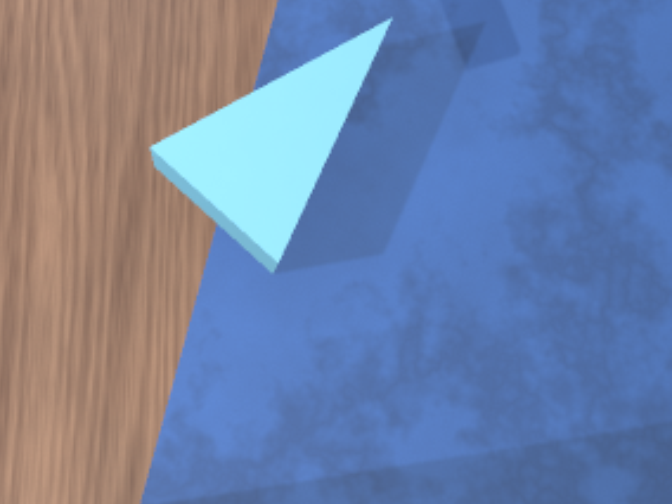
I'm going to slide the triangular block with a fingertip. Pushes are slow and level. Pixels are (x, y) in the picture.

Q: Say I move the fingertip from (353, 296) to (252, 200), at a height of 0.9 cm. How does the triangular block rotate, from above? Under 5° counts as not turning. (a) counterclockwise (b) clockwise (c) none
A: b
